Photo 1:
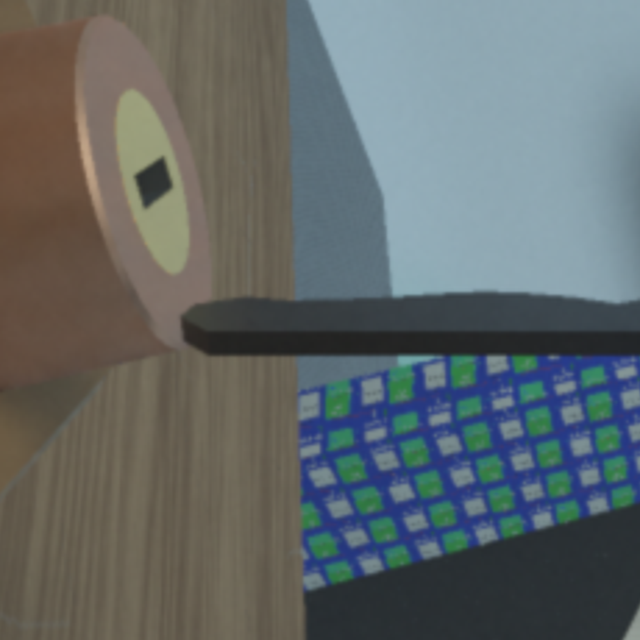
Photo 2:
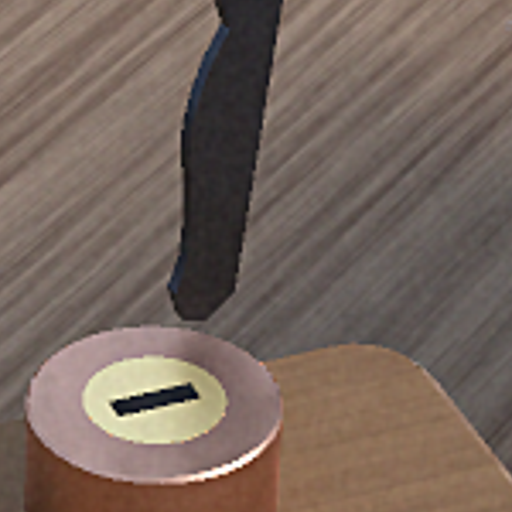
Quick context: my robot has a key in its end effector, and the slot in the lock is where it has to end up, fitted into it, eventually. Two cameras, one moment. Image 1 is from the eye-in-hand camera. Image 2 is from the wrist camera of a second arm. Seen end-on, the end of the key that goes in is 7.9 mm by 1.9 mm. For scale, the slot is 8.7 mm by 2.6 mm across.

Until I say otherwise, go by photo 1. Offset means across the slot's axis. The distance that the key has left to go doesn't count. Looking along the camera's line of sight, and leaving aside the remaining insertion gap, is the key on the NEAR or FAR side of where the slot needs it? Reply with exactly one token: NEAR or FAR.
NEAR
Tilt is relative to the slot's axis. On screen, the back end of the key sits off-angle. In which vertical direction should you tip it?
Up
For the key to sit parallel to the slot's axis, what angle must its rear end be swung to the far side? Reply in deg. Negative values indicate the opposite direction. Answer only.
9.7
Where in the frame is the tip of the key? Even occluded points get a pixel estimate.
[188, 322]
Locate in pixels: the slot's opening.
[154, 182]
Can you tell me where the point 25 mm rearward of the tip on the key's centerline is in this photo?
[548, 322]
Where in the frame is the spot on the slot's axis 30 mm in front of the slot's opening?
[559, 97]
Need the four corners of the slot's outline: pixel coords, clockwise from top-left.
[132, 175], [163, 154], [173, 187], [143, 211]
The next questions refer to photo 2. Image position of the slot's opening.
[154, 400]
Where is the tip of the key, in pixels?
[191, 317]
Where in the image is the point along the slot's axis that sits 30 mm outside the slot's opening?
[165, 135]
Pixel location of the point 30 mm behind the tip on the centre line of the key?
[238, 22]
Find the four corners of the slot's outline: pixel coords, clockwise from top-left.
[108, 402], [190, 382], [201, 398], [118, 417]
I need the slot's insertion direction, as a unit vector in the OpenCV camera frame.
[0.00, 0.73, 0.68]
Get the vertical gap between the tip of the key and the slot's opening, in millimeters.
1.7 mm
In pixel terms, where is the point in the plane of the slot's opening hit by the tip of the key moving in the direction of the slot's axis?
[190, 331]
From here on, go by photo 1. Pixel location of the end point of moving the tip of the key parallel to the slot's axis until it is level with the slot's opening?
[163, 328]
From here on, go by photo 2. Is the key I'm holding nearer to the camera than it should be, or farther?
It's farther than it should be.
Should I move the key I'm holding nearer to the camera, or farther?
I should move it nearer.
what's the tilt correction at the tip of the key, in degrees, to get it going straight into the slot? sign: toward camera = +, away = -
-14.5°
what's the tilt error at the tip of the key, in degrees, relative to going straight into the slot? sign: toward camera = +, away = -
+14.5°
